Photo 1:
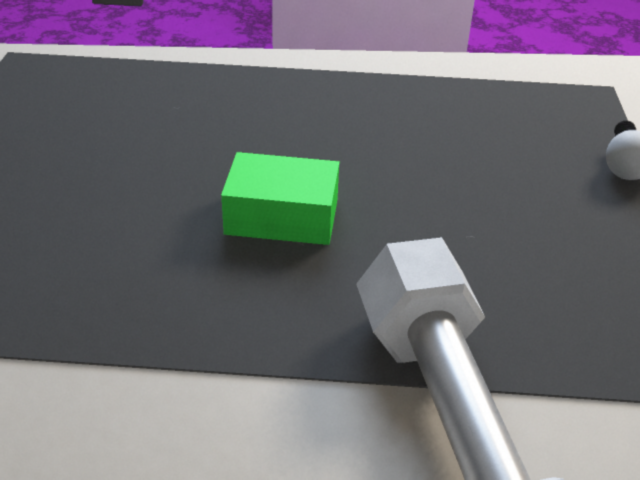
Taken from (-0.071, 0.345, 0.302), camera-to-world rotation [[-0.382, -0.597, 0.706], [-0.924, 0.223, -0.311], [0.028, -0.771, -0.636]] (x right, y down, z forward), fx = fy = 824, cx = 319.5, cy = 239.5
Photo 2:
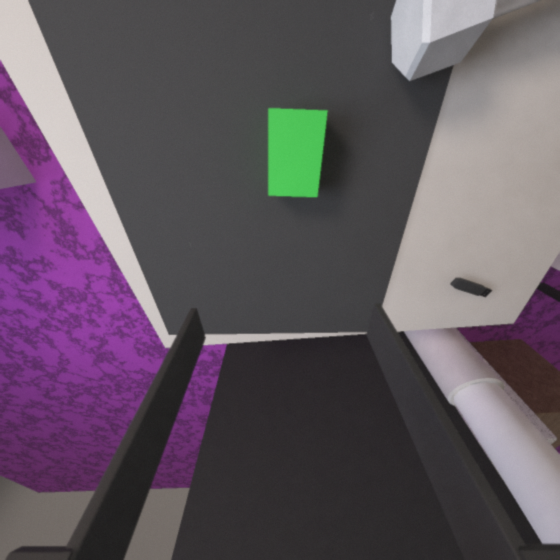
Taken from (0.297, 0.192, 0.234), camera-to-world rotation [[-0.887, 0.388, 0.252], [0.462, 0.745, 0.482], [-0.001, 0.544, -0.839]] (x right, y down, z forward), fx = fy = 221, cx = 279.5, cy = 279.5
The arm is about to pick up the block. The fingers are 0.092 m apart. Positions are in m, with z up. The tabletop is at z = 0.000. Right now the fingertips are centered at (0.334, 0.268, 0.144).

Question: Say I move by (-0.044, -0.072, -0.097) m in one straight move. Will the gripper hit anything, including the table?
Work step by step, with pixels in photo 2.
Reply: Path of the gripper's tip: (285, 320) to (291, 137)
Height above the table: 0.144 m to 0.047 m
Nothing is in the way.
Answer: No.

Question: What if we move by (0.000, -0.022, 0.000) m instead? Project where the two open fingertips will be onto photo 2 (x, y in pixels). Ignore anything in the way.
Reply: (175, 295) and (357, 290)

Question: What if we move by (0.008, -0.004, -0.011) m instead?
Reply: (193, 310) and (348, 306)

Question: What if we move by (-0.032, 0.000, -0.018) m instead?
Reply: (254, 283) and (413, 278)

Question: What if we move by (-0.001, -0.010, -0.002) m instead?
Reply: (192, 307) and (364, 303)

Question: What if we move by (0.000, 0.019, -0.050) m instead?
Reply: (236, 294) and (354, 290)

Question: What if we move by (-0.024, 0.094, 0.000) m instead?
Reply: (308, 395) and (436, 393)

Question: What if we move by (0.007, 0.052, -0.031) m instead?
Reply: (248, 340) and (364, 337)

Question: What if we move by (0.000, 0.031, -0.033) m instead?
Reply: (241, 318) and (365, 315)
